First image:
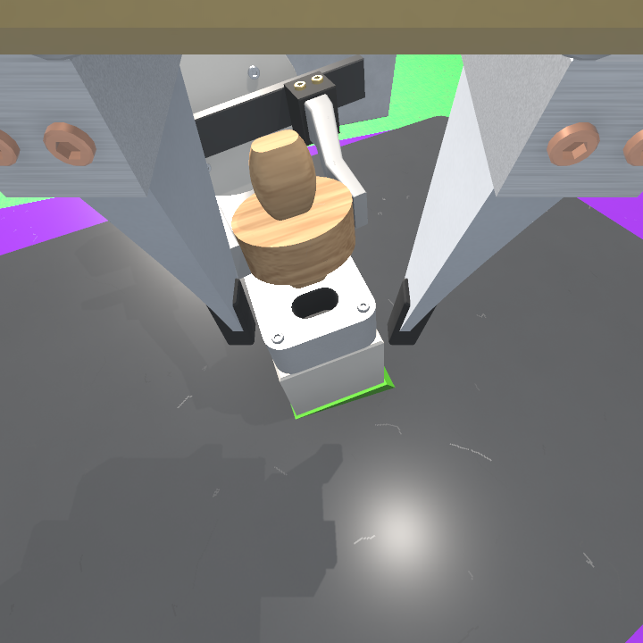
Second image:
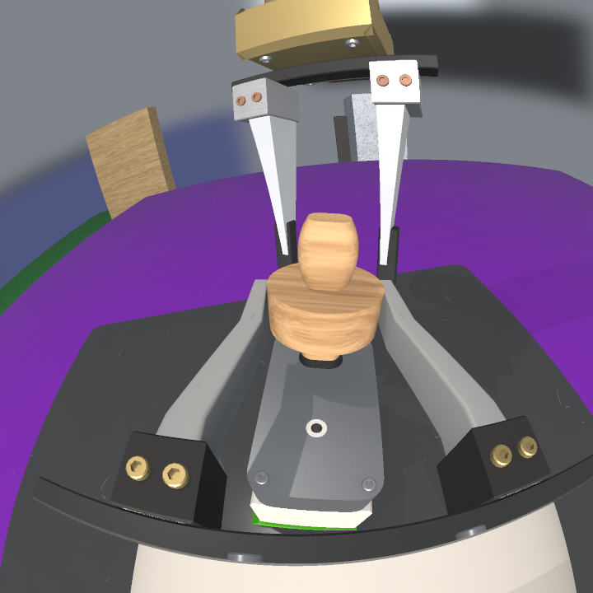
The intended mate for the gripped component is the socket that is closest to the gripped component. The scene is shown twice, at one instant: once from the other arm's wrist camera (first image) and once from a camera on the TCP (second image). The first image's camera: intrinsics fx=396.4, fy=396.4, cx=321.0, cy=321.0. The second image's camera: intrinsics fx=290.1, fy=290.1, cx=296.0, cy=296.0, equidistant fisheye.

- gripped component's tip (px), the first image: [307, 276]
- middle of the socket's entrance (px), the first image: [315, 302]
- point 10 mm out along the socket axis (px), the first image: [311, 287]
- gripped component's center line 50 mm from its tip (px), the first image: [280, 163]
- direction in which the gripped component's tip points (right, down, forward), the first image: [0.13, 0.55, 0.82]
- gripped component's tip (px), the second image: [320, 352]
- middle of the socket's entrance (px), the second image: [320, 357]
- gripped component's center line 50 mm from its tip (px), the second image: [328, 238]
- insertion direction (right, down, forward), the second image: [0.00, 0.81, 0.59]
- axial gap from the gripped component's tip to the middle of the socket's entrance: 9.6 mm
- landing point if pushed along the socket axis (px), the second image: [319, 367]
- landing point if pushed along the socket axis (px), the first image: [311, 292]
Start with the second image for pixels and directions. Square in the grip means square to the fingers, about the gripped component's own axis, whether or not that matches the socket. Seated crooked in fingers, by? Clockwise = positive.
+6.4°
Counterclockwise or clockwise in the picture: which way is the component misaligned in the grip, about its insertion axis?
clockwise
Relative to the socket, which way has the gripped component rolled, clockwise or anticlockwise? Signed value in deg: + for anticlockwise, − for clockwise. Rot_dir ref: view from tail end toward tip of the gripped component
-0.7
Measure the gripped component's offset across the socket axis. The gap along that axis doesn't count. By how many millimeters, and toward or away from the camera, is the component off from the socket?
5.8 mm toward the camera.
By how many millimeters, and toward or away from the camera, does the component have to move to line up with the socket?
5.8 mm away from the camera.
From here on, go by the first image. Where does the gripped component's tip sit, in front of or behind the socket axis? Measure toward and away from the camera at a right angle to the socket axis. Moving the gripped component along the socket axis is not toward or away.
behind
